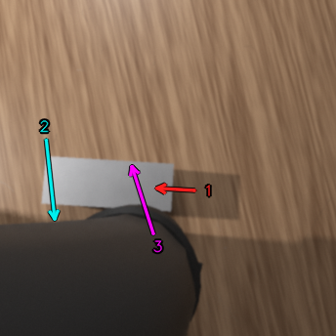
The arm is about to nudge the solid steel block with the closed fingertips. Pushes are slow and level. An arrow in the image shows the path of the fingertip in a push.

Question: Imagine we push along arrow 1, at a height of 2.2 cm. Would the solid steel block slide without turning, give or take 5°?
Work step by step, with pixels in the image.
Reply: The push goes from (194, 190) to (157, 188).
In the image, it goes mostly left.
The center of mass is at (112, 184).
The push's line passes through the center of mass.
Pushing left, through the center of mass, slides it with almost no turn.
Answer: Yes.
